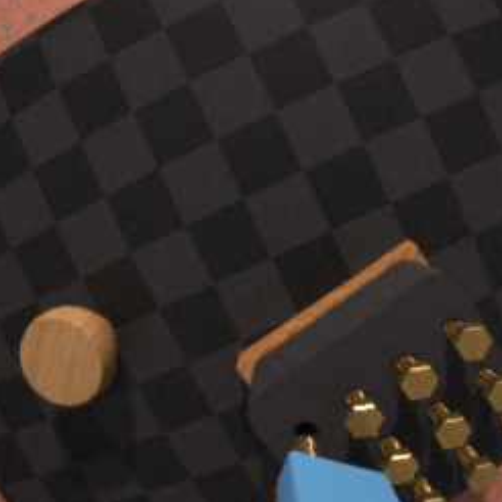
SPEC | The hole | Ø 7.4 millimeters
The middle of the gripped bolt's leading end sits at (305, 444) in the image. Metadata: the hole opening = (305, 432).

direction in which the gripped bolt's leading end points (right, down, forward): [-0.01, -0.09, 1.00]
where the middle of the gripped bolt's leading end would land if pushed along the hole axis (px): (303, 432)
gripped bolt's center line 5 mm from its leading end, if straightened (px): (306, 452)
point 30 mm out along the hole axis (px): (313, 483)
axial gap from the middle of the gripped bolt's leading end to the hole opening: 7.8 mm
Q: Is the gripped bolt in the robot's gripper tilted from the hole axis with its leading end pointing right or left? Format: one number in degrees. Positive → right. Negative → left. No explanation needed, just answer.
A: 0
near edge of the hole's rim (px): (304, 421)
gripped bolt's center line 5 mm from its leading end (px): (306, 452)
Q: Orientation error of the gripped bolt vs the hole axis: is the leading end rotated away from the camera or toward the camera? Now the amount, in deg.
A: Can't tell exactly from this view: probably between 6° toward and 24° away. I'd look again from closer, or from another side.
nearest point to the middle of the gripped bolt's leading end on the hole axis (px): (307, 443)
